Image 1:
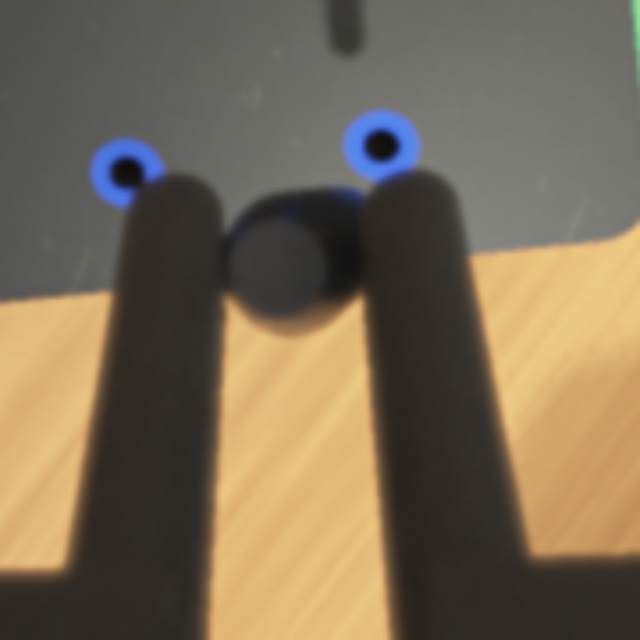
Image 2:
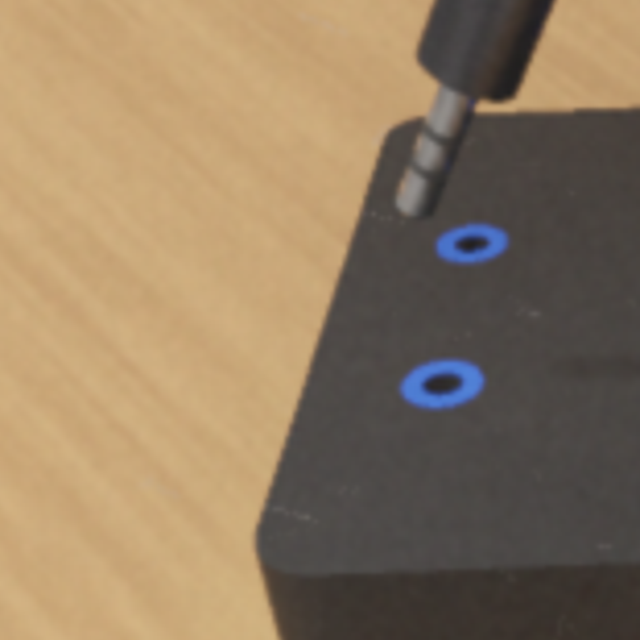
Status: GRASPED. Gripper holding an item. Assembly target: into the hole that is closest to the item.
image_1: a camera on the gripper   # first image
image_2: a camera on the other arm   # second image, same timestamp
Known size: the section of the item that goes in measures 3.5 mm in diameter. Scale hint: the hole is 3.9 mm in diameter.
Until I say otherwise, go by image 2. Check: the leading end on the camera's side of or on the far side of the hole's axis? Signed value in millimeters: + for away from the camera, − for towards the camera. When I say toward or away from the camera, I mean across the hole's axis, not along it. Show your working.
Image 2: leading end at [413, 211], hole at [442, 384]
Image 1: leading end at [351, 235], hole at [381, 145]
Let g be the gap along the axis, d the offset away from image 2's camera, and s the offset to the right in image 2
s ≈ -0.1 mm
In image 2 it looks 15.1 mm out along the axis: 0.84 g + 0.55 d = 15.1
In image 1 it looks -2.5 mm across the axis (right is positive): -0.94 d - 0.35 s = -2.5
Solving: g = 16.2 mm, d = 2.7 mm
Answer: 2.7

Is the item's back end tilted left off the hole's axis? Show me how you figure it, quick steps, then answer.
Leading end at [413, 211]
10 mm back along its center line: [451, 113]
If it were straight, that would be at [395, 103]
The difference has a component of 53.4 px right
At about 12.15 px/mm, that's 53.4 / 12.15 = 4.4 mm
Its back end leans asin(4.4 / 10) = 26° that way, so its leading end points left
Answer: No
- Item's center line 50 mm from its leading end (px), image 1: [282, 267]
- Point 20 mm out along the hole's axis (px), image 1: [379, 247]
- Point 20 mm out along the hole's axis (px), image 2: [410, 186]
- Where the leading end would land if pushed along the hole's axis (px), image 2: [439, 368]
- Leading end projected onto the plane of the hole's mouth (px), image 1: [356, 154]
